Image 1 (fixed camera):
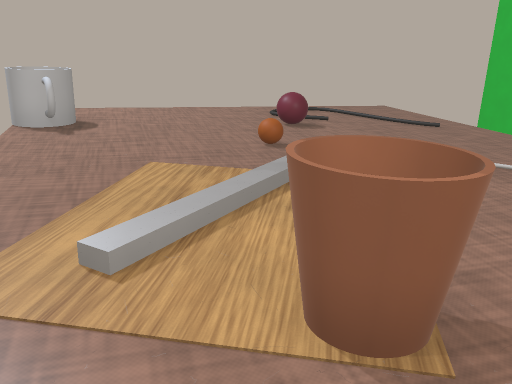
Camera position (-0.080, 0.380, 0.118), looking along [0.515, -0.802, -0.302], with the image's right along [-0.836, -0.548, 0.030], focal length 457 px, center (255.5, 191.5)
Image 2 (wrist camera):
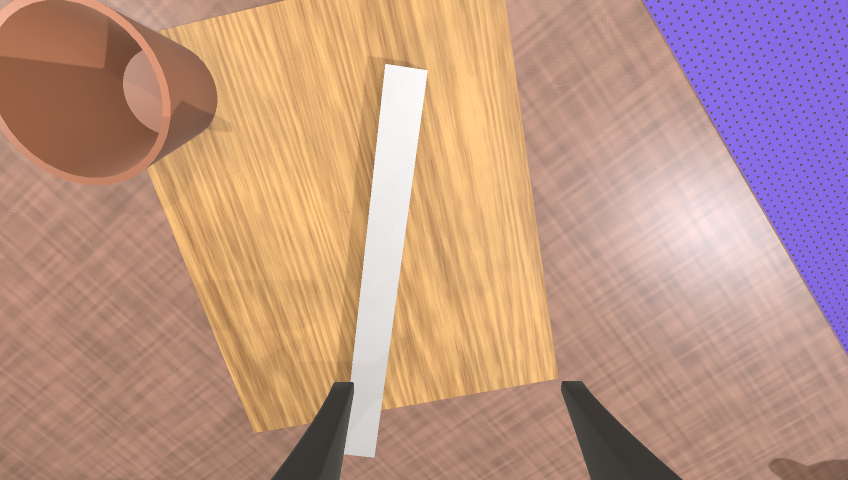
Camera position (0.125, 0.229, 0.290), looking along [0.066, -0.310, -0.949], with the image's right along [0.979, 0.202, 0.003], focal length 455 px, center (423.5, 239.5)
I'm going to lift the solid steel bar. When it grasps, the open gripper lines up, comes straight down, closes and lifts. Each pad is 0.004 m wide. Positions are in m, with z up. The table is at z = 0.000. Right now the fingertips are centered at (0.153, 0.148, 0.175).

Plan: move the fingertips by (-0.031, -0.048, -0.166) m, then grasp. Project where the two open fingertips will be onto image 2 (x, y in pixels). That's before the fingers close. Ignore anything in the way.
(333, 284) and (425, 283)

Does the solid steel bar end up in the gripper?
Yes.

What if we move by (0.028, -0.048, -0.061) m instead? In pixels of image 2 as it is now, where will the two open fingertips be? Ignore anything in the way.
(416, 400) and (549, 399)

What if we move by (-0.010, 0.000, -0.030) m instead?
(337, 329) and (509, 329)
